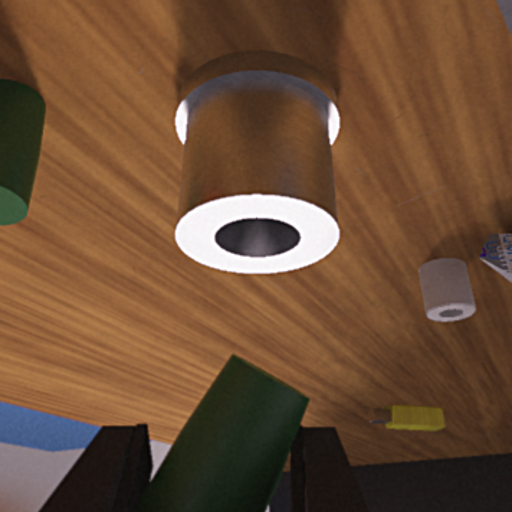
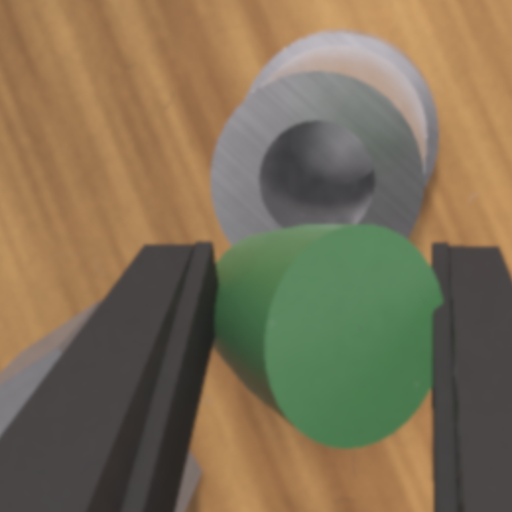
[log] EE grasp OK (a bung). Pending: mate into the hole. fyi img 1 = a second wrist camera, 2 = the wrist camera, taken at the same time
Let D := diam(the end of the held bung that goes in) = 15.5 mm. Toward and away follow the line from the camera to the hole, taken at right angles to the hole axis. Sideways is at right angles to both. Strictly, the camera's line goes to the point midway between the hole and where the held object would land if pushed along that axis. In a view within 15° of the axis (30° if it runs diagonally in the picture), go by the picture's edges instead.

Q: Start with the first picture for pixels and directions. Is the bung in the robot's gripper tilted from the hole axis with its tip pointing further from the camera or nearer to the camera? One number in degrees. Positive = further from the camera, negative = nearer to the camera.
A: -18

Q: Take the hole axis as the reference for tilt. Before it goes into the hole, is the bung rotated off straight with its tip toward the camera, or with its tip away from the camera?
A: It's rotated with its tip toward the camera.

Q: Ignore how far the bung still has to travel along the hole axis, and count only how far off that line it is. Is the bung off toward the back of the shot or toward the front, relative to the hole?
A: Toward the front

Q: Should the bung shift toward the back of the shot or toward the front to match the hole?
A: Toward the back
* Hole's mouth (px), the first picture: (257,238)
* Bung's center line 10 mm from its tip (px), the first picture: (236,441)

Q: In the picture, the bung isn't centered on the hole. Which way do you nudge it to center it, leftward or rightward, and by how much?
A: Leftward, 2 mm
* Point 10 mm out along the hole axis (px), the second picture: (305,203)
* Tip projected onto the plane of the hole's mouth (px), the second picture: (301,218)
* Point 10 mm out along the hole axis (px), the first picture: (257,291)

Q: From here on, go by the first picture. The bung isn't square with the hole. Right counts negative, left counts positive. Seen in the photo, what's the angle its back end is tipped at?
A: 29°

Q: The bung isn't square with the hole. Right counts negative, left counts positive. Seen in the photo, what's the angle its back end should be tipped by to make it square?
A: -29°
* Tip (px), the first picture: (270,375)
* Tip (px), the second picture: (262,299)
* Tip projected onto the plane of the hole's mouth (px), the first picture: (269,224)
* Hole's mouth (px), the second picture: (316,179)
